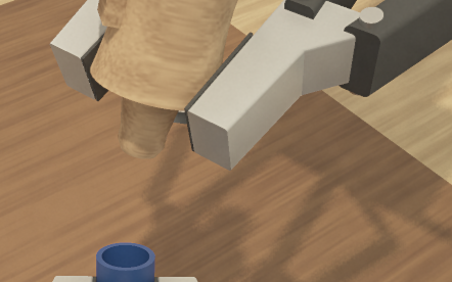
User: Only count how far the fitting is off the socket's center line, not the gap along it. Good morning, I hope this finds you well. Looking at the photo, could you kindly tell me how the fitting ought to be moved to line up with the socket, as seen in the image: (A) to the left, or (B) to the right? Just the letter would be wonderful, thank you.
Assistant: A
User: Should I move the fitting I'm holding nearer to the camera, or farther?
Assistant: I should move it nearer.
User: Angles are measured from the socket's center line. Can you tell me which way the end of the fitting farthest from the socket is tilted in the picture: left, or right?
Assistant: Right
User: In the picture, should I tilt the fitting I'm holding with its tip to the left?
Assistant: No
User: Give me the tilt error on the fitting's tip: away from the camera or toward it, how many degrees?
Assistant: Away from the camera, 7°
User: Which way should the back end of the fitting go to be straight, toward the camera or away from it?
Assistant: Away from the camera, by 7°.
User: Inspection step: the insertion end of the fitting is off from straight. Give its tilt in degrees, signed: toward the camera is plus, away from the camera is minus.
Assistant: -7°
